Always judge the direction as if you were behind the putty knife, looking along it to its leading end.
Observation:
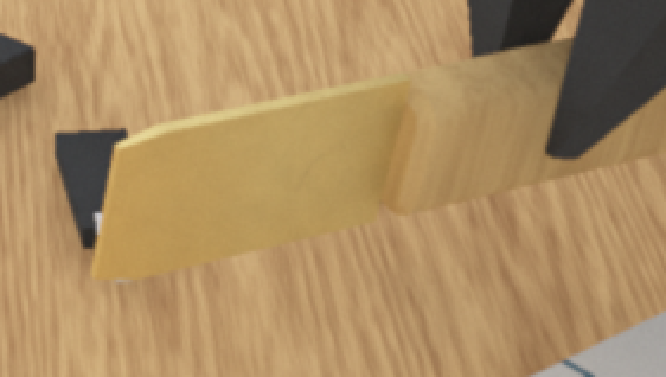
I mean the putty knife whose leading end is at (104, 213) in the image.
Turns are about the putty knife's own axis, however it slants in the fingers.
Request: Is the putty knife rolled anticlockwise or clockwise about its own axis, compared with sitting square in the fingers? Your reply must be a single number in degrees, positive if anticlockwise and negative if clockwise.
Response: 6
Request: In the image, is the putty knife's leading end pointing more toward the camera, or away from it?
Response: toward
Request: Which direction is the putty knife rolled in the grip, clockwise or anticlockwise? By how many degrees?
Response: anticlockwise, 6°
